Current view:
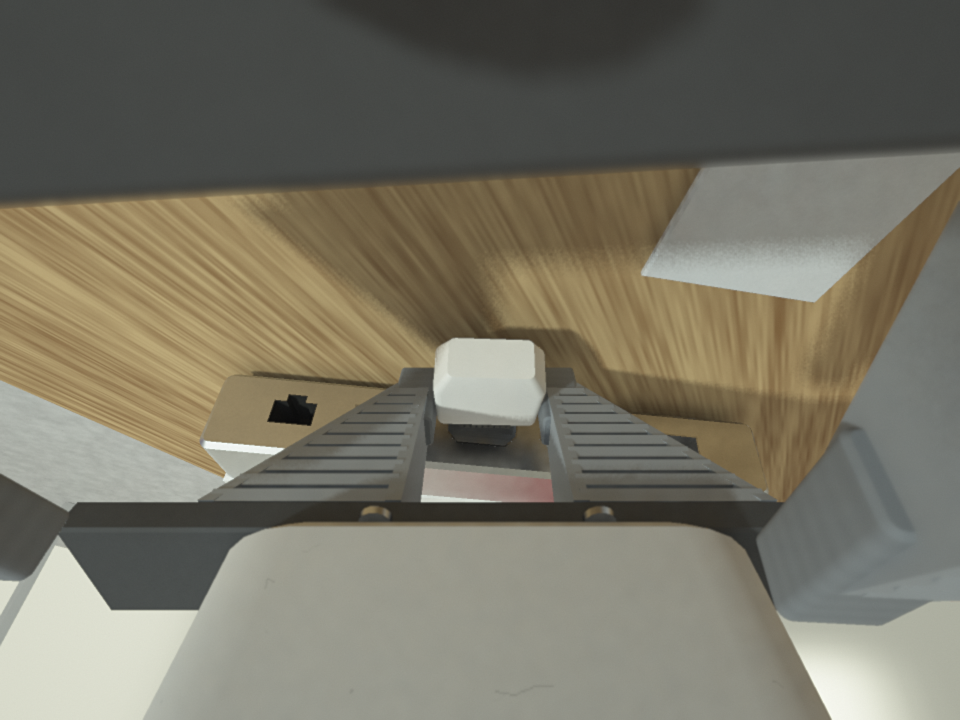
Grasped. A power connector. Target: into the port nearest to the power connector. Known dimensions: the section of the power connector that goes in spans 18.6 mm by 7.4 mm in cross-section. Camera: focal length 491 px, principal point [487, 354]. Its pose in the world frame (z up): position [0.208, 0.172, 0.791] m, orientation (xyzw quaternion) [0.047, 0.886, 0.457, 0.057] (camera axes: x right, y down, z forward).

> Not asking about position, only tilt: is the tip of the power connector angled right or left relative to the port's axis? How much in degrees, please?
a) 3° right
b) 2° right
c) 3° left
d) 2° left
b
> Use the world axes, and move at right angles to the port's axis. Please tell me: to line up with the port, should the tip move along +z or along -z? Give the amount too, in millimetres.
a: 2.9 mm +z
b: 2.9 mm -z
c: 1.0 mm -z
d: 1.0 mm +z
d
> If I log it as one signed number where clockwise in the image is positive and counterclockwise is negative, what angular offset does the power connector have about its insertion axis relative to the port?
-3°
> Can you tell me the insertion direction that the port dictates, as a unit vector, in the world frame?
[0.22, 0.97, 0.00]
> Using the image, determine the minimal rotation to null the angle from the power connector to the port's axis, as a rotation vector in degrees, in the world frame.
[8, -2, -2]
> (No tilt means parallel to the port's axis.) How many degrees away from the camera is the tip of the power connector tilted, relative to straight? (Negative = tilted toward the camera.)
8°
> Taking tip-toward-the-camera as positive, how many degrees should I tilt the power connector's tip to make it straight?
8 degrees
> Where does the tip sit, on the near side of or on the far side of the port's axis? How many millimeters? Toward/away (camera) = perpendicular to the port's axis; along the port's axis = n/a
Far side, 1.0 mm
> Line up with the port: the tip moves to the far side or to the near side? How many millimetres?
Near side, 1.0 mm
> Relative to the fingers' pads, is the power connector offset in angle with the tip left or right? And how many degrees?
Left, 2°
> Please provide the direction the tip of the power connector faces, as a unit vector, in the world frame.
[0.18, 0.97, -0.14]
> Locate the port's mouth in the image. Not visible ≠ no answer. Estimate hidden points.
[482, 430]
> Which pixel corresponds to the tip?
[485, 415]
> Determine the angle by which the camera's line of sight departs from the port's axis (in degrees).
26°
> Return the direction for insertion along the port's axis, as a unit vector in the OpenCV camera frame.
[-0.09, 0.57, 0.82]
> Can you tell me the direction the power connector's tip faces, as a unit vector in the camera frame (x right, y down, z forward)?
[-0.04, 0.46, 0.89]
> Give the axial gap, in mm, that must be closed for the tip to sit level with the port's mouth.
7.4 mm
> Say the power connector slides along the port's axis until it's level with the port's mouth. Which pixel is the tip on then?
[483, 427]
